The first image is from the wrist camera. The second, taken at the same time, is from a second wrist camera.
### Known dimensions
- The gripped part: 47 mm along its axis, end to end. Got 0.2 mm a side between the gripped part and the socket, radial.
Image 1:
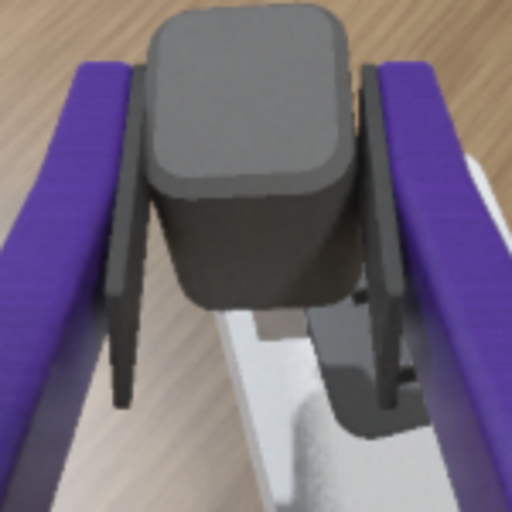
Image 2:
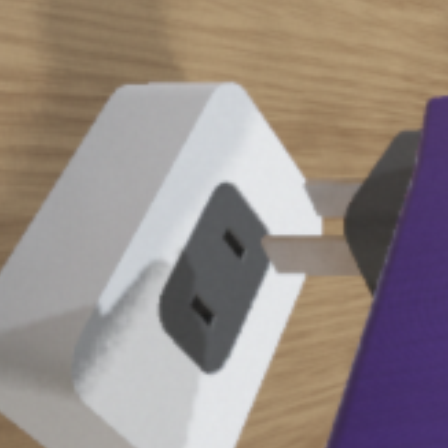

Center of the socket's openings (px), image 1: (390, 332)
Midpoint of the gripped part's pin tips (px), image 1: (282, 288)
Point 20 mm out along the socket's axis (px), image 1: (398, 263)
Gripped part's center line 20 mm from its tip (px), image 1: (268, 212)
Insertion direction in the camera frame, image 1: [0.02, 0.68, 0.73]
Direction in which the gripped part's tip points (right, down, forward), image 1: [0.10, 0.66, 0.75]
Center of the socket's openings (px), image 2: (220, 276)
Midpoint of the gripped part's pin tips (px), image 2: (290, 225)
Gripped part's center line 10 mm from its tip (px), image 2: (346, 225)
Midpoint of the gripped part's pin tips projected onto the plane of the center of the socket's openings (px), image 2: (175, 221)
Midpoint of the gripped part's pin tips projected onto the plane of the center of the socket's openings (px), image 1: (283, 359)

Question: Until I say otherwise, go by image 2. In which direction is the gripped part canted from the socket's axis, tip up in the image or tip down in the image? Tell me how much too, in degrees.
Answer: Down, 2°

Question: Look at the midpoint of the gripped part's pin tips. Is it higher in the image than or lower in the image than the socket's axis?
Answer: Higher

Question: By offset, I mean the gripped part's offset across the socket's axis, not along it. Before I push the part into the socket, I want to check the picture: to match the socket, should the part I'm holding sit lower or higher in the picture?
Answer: lower

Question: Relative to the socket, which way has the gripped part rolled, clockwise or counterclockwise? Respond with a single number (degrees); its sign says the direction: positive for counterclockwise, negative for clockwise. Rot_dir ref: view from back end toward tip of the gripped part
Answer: -15

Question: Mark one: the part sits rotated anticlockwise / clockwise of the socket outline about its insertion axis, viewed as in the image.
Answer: clockwise

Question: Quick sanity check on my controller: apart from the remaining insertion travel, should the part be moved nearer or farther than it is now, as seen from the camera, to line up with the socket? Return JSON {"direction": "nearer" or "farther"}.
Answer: {"direction": "farther"}

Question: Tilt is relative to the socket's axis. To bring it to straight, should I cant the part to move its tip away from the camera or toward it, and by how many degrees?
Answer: Tip toward the camera, 4°
